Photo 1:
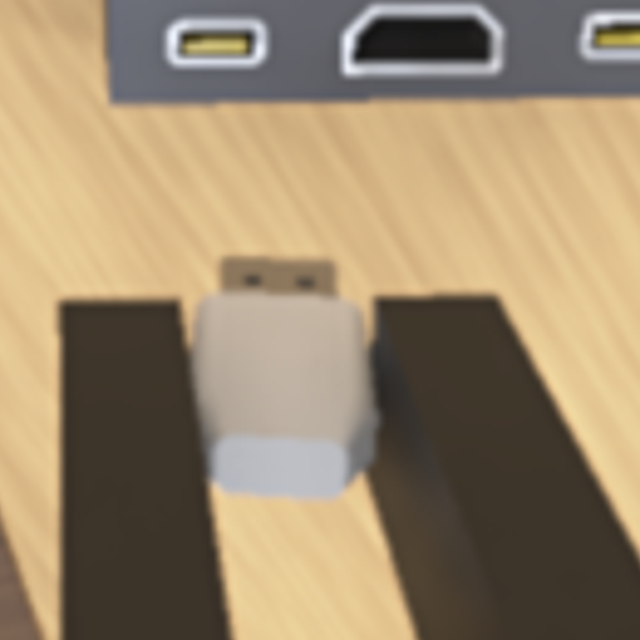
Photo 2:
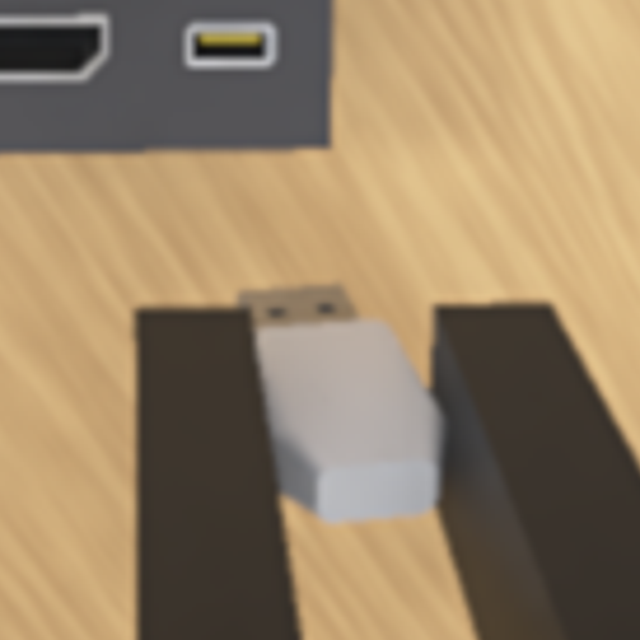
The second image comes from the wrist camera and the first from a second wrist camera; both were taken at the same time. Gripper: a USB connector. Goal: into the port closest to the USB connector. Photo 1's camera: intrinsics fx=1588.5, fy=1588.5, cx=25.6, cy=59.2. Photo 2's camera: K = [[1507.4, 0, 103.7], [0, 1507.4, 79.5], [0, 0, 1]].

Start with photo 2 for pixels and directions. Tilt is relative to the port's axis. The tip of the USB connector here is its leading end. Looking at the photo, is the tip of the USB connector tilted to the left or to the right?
To the left.
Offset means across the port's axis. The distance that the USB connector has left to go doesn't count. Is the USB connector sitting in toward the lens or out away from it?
out
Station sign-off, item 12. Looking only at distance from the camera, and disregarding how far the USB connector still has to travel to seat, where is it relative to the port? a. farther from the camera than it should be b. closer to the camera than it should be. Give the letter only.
a
